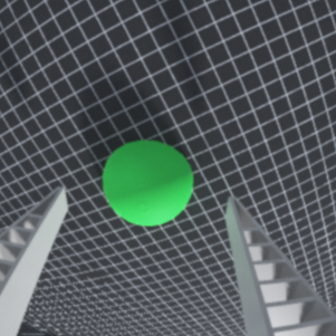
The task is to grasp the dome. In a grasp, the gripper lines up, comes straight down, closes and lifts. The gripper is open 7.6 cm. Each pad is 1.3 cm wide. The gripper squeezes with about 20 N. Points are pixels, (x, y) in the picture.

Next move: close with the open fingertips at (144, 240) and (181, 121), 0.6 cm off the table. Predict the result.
It's held firmly, and lifts cleanly.
